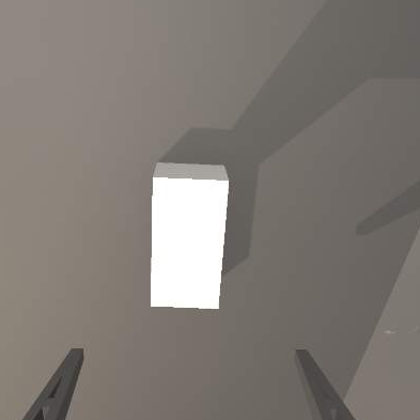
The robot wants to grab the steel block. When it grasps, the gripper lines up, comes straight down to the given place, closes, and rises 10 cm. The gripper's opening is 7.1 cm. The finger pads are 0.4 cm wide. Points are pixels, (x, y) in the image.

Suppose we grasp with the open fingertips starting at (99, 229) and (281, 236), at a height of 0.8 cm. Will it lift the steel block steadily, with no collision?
Yes.
